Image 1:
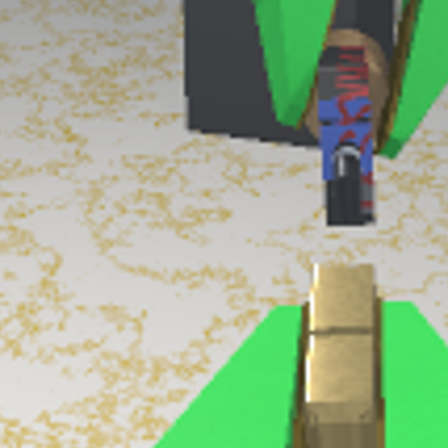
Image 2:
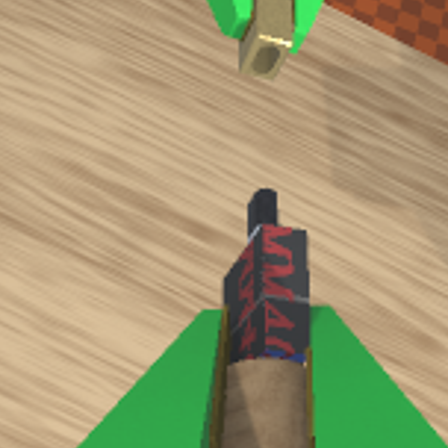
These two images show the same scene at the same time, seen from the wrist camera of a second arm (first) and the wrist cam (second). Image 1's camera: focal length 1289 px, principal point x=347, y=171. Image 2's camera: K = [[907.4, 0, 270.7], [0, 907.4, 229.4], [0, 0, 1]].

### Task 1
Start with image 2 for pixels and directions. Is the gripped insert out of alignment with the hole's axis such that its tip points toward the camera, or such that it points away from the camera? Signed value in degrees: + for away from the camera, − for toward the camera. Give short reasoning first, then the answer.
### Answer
If it were straight, the gripped insert would be seen about 55° from end-on
It's seen about 58° from end-on
Its back end leans 58 - 55 = 3° away from the camera, so its tip points toward the camera
Answer: -3
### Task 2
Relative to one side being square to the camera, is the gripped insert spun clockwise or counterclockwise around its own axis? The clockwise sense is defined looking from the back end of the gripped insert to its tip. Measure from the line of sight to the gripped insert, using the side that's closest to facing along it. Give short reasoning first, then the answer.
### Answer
Across its tip, its midline runs from x=251, y=196 to x=272, y=200
Square to the camera, that would run from x=251, y=198 to x=273, y=198
So it's rolled about 20° clockwise
Answer: clockwise
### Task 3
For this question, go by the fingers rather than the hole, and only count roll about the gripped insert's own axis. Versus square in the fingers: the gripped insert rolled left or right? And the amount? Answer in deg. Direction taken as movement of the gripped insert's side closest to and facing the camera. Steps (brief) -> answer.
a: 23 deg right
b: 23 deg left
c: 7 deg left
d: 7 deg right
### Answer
Across its tip, its midline runs from x=251, y=196 to x=272, y=200
Square in the fingers, that would run from x=251, y=199 to x=273, y=198
So it's rolled about 23° right
Answer: a
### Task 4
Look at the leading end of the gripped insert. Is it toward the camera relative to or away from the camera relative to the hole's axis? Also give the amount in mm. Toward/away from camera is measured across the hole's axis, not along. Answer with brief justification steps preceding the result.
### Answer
Image 2: tip at x=262, y=198, hole at x=265, y=59
Image 1: tip at x=348, y=199, hole at x=346, y=301
Let g be the gap along the axis, d the offset away from image 2's camera, and s the offset to the right in image 2
s ≈ -0.8 mm
In image 2 it looks 21.7 mm out along the axis: 0.72 g + 0.69 d = 21.7
In image 1 it looks 13.0 mm out along the axis: 0.58 g - 0.79 d + 0.22 s = 13.0
Solving: g = 27.1 mm, d = 3.2 mm
Answer: away, 3.2 mm
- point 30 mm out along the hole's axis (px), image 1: x=349, y=166
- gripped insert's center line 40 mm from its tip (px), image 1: x=346, y=80
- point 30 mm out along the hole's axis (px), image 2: x=267, y=202
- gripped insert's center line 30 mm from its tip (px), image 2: x=264, y=376
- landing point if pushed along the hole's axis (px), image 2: x=261, y=72
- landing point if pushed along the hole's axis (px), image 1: x=344, y=325
